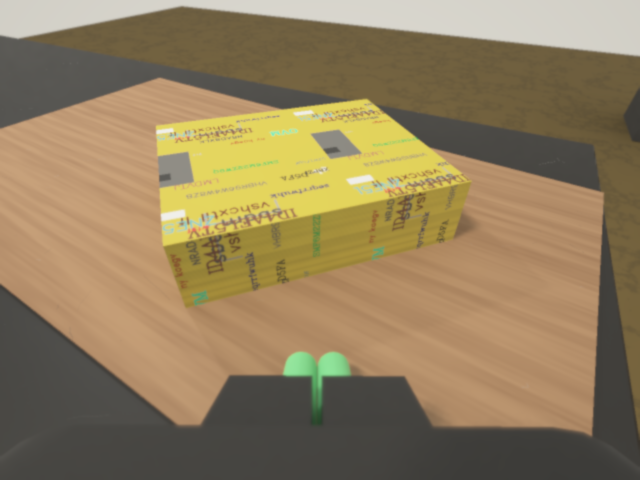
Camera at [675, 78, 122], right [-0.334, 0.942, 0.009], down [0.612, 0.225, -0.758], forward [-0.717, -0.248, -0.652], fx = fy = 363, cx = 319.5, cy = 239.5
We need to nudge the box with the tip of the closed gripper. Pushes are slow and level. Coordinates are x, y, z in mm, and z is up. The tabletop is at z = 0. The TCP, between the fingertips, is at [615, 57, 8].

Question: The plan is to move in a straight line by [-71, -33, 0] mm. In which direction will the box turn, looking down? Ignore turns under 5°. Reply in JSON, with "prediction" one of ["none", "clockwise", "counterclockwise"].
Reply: {"prediction": "none"}

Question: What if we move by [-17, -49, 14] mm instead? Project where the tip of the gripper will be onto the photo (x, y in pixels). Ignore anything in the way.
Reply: [210, 274]
